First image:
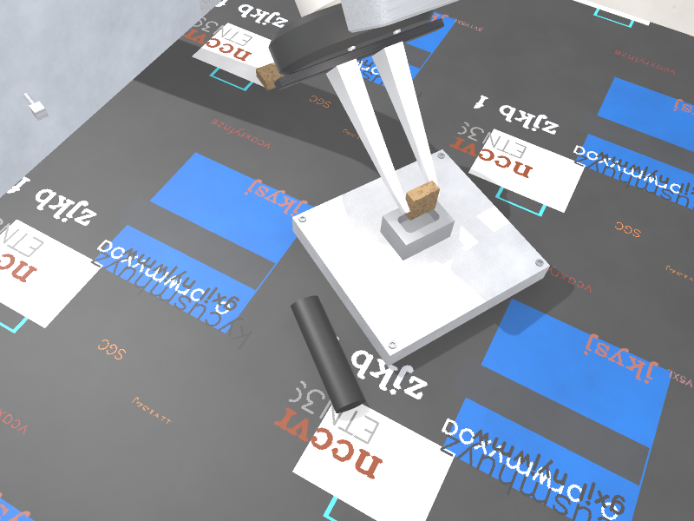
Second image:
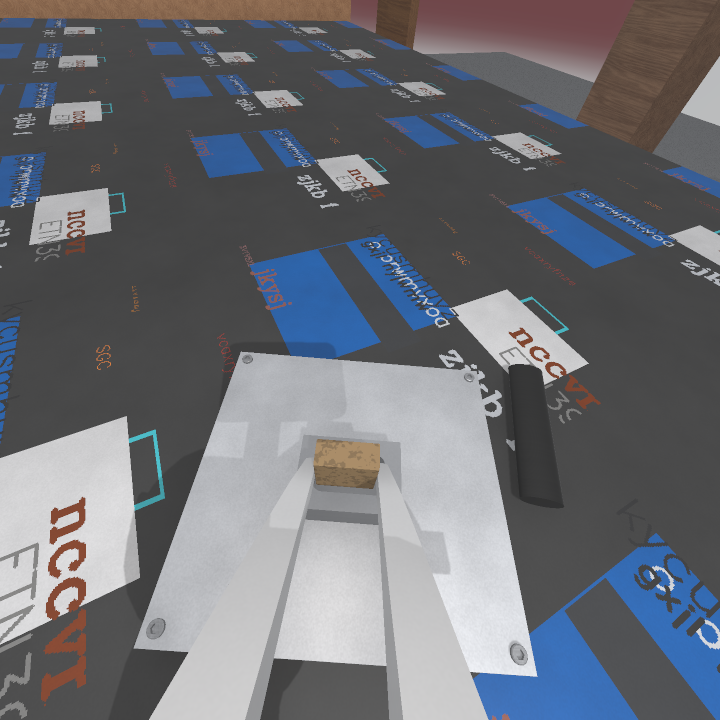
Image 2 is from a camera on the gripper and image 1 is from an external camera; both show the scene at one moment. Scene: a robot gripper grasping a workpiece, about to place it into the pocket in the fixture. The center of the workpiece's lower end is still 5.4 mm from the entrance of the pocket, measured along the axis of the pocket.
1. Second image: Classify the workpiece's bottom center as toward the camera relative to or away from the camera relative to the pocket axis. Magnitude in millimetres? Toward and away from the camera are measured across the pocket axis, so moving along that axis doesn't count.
2.7 mm toward

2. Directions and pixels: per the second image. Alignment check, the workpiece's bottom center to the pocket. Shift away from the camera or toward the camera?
away

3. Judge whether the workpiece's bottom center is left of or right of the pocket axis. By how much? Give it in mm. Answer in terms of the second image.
1.4 mm left

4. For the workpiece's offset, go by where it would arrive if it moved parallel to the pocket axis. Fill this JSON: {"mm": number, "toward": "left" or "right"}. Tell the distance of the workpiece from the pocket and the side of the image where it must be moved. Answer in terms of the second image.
{"mm": 1.4, "toward": "right"}

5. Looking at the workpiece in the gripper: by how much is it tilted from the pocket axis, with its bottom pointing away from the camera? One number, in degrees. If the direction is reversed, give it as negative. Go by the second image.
0

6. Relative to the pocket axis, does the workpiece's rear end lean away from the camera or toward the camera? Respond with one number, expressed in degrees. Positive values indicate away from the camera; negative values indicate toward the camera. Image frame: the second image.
0
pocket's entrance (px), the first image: (418, 218)
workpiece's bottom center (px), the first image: (419, 210)
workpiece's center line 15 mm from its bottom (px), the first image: (422, 196)
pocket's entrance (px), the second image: (349, 472)
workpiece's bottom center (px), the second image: (345, 474)
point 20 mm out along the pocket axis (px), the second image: (351, 453)
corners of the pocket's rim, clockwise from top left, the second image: (316, 450), (385, 456), (384, 496), (311, 490)
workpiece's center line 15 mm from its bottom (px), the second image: (347, 460)
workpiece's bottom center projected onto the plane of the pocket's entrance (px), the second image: (345, 479)
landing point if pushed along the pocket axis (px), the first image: (418, 214)
